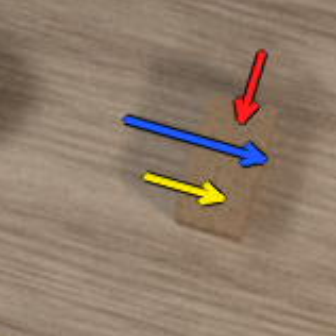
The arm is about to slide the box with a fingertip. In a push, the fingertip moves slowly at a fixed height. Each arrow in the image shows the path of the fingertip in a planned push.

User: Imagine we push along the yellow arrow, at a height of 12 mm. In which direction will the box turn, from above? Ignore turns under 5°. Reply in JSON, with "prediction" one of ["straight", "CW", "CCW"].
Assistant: {"prediction": "CCW"}
